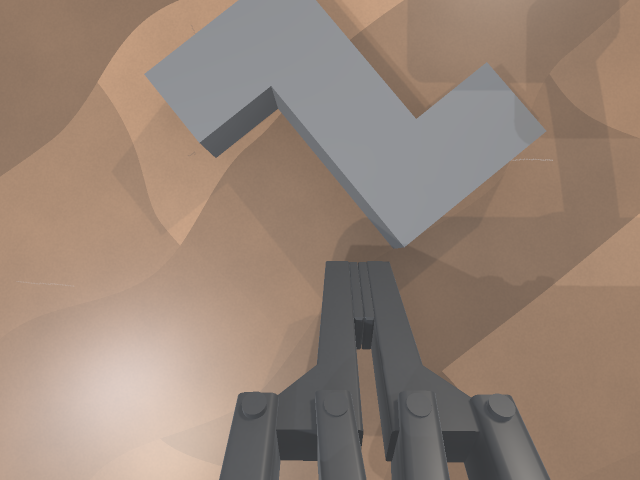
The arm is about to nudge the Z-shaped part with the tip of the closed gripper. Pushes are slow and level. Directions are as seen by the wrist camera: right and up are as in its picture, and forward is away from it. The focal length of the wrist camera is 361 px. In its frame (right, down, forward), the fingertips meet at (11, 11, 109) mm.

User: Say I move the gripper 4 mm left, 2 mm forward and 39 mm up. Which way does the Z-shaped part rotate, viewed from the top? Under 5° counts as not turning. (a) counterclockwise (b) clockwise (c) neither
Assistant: a

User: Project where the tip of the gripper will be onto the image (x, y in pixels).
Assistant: (344, 149)
